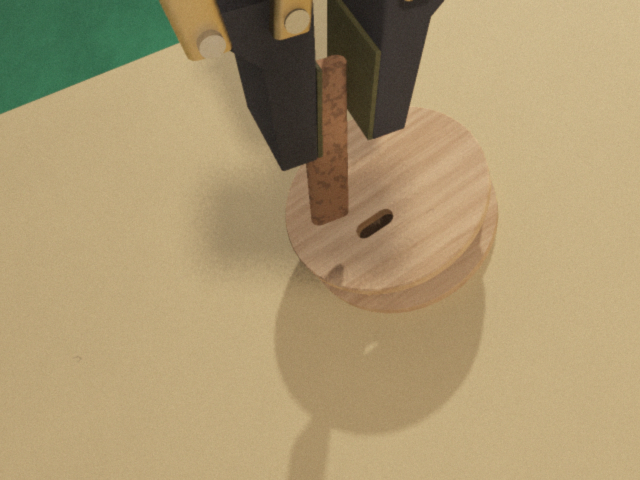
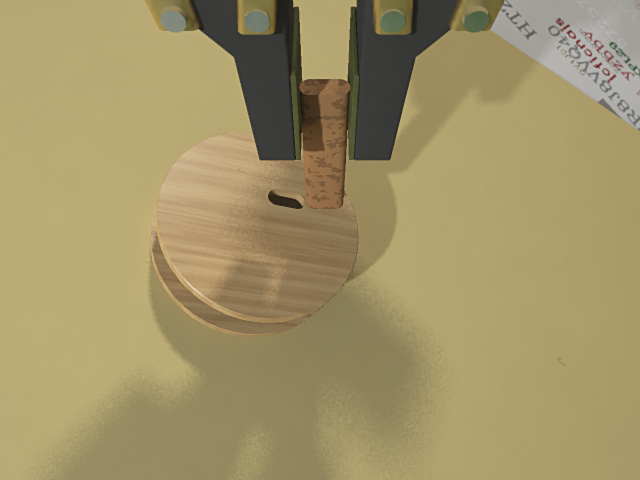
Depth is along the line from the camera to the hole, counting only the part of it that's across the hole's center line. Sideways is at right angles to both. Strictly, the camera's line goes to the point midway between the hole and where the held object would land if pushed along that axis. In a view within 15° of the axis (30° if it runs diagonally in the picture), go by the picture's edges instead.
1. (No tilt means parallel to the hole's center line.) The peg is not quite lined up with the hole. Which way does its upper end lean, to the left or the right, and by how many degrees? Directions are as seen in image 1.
To the right, 21.6°

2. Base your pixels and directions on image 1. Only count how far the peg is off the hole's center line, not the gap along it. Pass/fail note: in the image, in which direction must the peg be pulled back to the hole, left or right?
Right
